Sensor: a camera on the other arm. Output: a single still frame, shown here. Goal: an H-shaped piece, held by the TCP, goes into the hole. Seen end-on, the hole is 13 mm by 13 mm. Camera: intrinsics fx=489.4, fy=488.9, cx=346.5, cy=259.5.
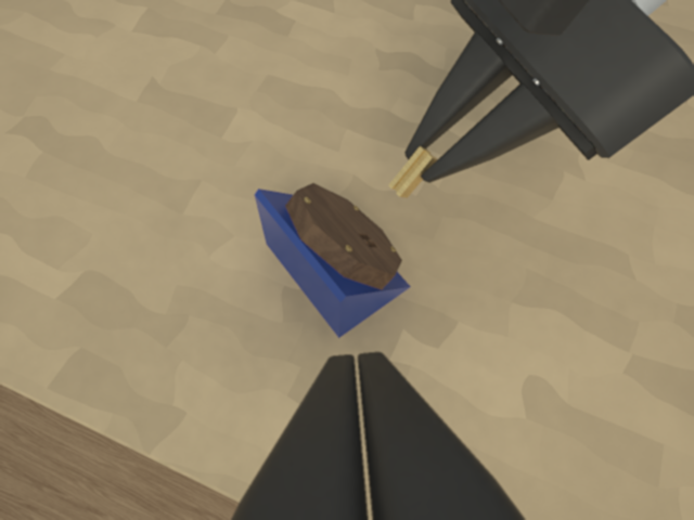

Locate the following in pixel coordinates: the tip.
[397, 191]

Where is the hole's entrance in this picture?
[368, 240]

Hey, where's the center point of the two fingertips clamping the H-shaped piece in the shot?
[415, 168]

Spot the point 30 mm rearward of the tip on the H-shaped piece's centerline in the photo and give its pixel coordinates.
[426, 157]

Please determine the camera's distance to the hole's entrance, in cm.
34.7 cm

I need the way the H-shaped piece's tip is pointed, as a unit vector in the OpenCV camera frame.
[-0.59, 0.70, 0.41]

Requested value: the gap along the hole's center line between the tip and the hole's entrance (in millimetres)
38.6 mm

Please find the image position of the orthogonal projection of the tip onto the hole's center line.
[404, 200]

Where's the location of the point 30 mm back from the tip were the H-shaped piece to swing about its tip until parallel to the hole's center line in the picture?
[427, 158]

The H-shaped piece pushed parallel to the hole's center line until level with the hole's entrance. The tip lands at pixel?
[363, 231]

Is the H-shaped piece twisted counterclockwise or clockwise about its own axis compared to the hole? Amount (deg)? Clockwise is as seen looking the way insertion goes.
Unclear from this view: somewhere between 20° clockwise and 10° counterclockwise. I'd look again from closer, or from another side.

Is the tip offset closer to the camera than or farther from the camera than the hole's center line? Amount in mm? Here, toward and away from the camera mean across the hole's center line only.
Can't tell exactly from this view: somewhere between 2.0 mm farther and 13.0 mm farther. A closer look or another angle would help.
